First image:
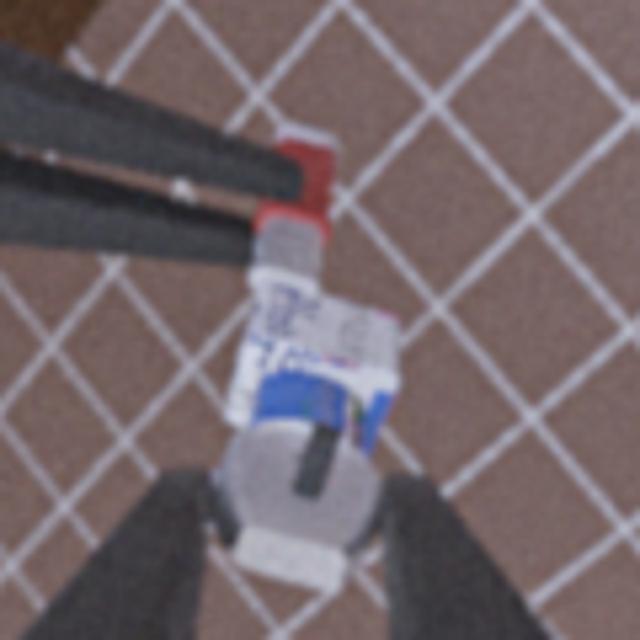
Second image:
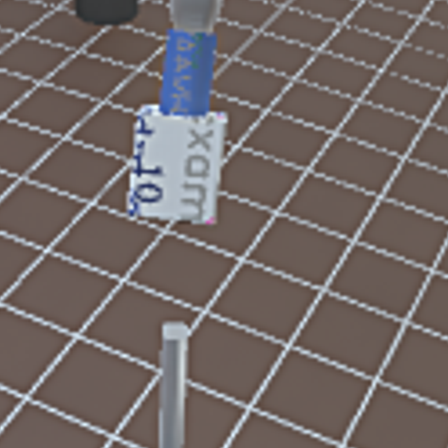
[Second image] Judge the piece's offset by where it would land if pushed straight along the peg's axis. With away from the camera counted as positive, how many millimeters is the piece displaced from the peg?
5.6 mm
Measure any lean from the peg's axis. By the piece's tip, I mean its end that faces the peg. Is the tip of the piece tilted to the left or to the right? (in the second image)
The tip is tilted to the left.
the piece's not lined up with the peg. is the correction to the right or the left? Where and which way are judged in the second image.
to the right
